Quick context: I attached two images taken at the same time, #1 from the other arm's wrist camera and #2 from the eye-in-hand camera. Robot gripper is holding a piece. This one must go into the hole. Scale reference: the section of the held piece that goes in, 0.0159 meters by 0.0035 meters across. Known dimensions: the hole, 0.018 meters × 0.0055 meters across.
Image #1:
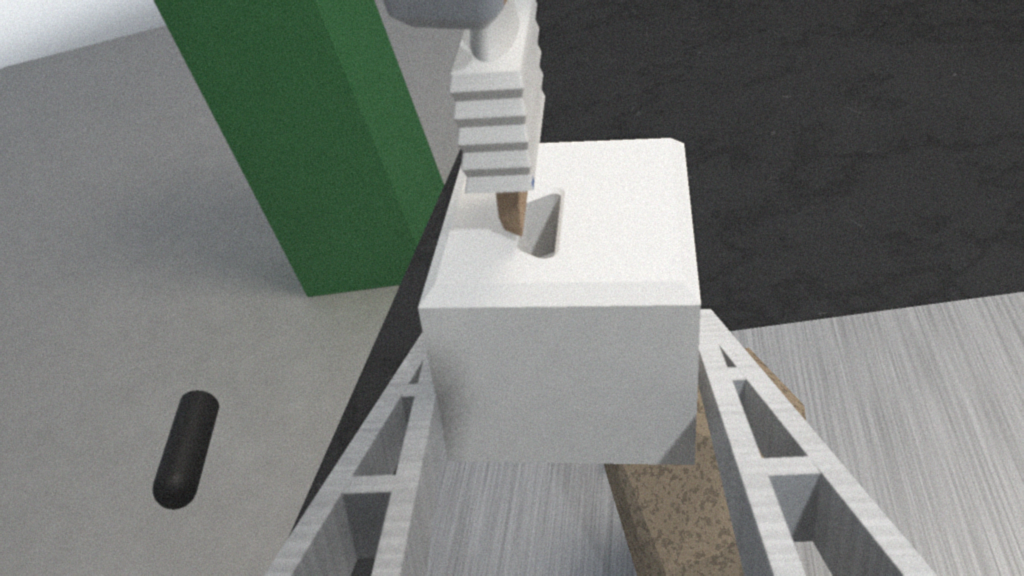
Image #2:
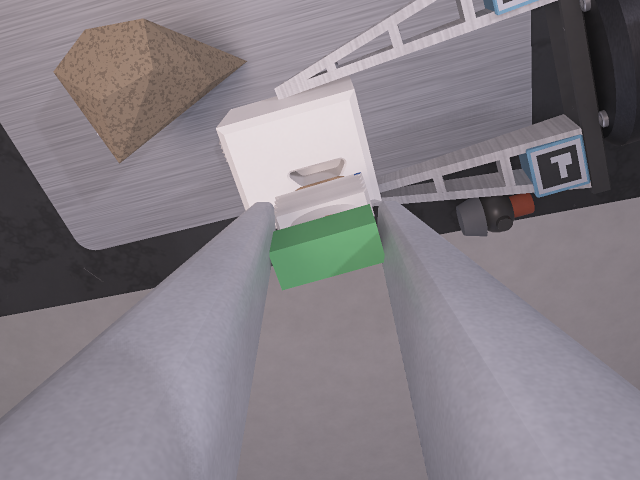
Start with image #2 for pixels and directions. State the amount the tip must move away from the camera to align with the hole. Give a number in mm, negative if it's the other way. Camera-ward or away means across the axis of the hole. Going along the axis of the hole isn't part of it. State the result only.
-3.1

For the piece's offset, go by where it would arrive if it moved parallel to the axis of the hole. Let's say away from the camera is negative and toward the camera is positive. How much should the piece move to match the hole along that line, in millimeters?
+3.1 mm

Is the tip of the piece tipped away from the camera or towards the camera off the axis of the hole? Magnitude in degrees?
0°

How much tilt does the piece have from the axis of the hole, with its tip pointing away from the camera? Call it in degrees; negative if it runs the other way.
0
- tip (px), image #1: (515, 210)
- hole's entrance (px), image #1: (538, 221)
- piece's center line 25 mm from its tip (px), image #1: (496, 46)
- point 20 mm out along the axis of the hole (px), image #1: (527, 92)
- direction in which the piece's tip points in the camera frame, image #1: [0.11, 0.78, 0.61]
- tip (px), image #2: (320, 185)
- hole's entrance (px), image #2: (318, 174)
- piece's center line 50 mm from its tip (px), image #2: (327, 256)
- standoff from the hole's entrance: 1.9 mm
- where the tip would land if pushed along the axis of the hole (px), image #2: (320, 183)
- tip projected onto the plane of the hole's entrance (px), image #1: (517, 221)
